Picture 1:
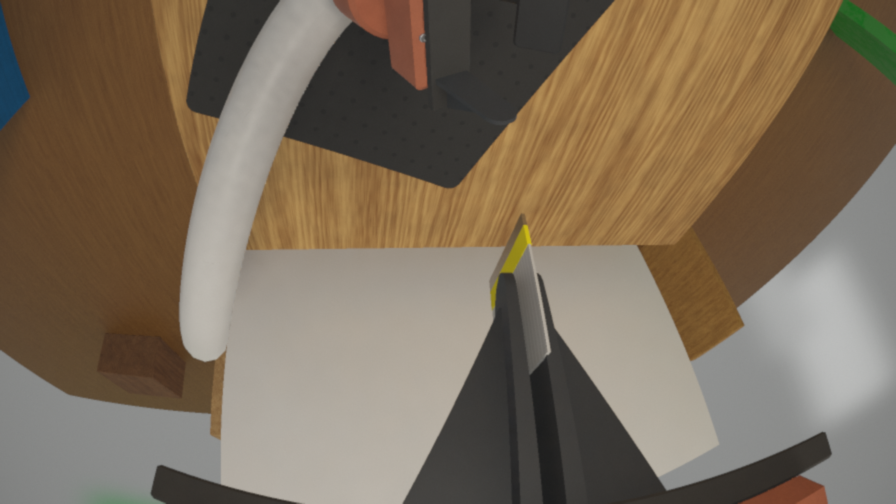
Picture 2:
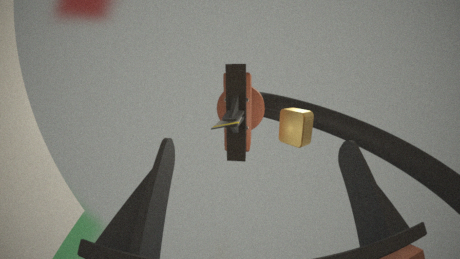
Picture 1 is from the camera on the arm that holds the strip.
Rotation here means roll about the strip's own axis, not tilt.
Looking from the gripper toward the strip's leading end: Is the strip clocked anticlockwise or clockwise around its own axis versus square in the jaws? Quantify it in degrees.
11.5° clockwise

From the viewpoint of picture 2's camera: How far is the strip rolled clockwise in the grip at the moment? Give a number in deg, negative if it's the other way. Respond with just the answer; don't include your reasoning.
-11.5
